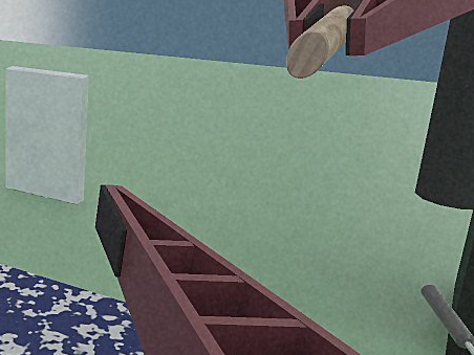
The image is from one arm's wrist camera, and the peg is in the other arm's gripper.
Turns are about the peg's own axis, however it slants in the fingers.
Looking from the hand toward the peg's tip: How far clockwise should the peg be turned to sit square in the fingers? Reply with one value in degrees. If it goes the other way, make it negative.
27

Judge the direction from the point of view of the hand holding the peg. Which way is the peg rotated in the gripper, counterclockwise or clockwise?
Counterclockwise

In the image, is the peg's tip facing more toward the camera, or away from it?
Toward
